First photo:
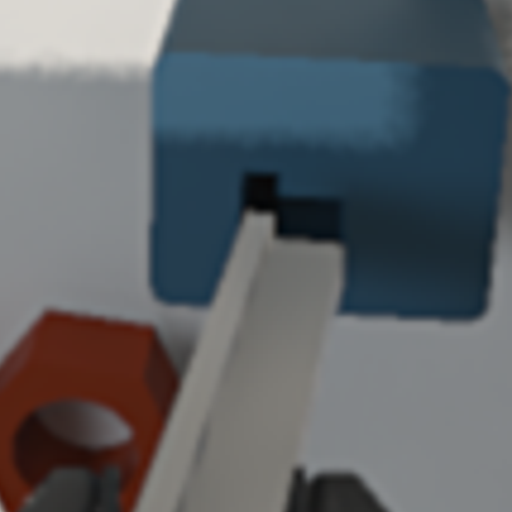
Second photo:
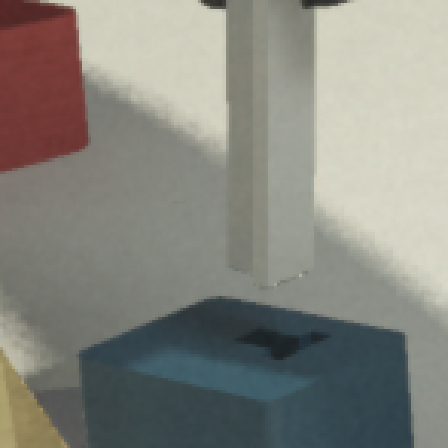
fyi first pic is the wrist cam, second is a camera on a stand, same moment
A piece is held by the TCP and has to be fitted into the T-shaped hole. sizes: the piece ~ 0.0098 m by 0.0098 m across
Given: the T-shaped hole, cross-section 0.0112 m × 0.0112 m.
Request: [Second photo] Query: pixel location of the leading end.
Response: [264, 273]

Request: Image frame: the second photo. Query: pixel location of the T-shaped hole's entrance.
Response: [276, 340]

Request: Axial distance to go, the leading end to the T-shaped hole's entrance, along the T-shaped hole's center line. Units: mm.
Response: 9.9 mm

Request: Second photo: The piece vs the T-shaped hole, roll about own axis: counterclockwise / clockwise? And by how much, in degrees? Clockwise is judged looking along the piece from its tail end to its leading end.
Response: 1° counterclockwise

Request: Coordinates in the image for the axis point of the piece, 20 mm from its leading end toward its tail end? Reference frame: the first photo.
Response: [265, 362]

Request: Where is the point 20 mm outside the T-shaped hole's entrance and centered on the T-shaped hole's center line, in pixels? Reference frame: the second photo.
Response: [264, 203]

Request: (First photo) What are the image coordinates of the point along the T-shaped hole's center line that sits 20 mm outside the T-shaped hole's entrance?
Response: [287, 314]

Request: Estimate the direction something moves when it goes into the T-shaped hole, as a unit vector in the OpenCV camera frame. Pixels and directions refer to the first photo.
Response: [0.07, -0.34, 0.94]

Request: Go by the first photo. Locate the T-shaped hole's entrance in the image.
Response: [292, 221]

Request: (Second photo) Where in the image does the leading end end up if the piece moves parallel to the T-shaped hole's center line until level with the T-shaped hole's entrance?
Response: [270, 341]

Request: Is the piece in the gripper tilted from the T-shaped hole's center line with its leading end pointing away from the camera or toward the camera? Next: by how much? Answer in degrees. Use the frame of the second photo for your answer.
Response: 4° away

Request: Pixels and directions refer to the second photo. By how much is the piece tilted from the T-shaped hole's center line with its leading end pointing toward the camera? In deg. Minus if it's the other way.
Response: -4

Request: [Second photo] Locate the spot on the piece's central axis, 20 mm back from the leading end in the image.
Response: [264, 136]

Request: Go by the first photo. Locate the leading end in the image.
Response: [294, 258]

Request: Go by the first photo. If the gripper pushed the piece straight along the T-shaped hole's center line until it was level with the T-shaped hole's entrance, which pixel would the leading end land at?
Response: [297, 215]

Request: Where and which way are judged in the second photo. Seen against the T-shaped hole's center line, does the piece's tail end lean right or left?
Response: right

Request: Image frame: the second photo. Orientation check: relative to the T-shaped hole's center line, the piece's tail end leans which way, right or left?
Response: right

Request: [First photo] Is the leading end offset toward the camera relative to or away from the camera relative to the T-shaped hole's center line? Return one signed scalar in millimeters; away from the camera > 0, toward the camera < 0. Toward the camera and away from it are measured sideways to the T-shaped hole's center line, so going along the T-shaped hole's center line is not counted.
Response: -0.8

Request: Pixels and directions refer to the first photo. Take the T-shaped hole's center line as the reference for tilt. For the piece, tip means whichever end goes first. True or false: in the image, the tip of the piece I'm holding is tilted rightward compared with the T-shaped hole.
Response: True

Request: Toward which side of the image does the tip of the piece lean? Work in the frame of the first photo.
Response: Right
